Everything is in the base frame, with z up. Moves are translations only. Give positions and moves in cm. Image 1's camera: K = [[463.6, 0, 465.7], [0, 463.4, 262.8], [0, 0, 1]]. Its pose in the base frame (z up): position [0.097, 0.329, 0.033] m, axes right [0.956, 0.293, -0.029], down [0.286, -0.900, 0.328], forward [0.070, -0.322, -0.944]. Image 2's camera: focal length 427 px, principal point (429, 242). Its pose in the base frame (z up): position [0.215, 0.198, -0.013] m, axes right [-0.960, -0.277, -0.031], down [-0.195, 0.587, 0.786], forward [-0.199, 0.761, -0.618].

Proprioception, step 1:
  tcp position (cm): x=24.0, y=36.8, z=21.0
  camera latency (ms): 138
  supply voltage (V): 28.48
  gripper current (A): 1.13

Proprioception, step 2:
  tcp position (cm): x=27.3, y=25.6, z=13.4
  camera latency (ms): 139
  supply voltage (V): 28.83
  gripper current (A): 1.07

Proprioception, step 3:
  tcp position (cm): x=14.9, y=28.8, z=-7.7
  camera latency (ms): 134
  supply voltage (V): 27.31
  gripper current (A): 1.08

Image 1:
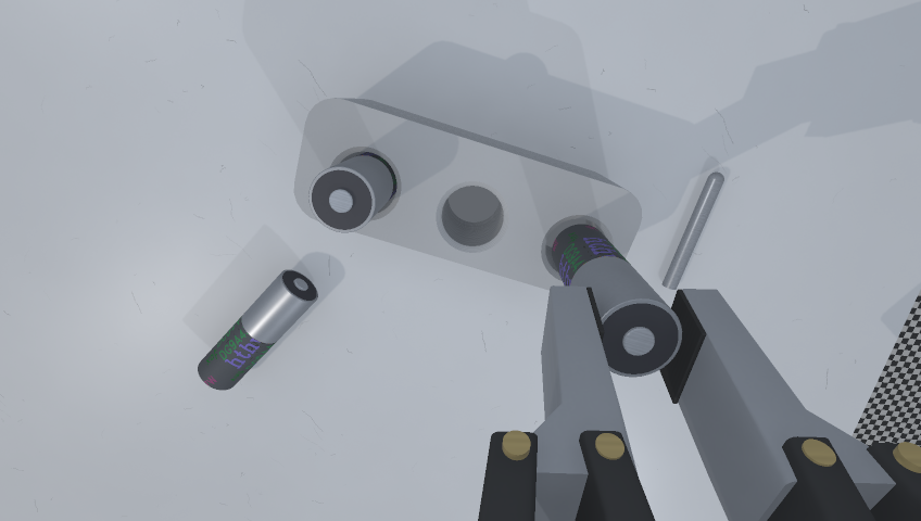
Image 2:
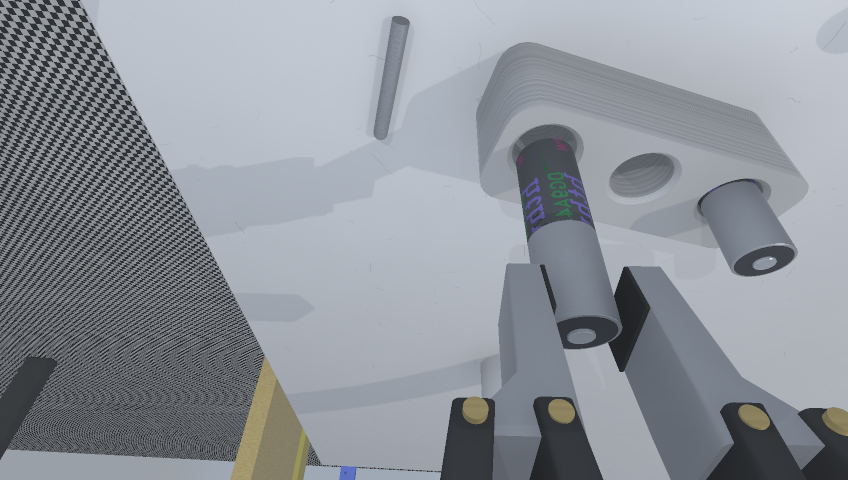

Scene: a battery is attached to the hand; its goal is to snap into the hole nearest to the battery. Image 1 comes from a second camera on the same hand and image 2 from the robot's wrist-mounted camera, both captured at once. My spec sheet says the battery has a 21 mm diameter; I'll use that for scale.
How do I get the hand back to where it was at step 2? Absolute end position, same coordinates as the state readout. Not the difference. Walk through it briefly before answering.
Now at x=14.9, y=28.8, z=-7.7
Move by x=12.4, y=-3.2, z=21.1
x: 14.9 + 12.4 = 27.3
y: 28.8 - 3.2 = 25.6
z: -7.7 + 21.1 = 13.4
=> x=27.3, y=25.6, z=13.4
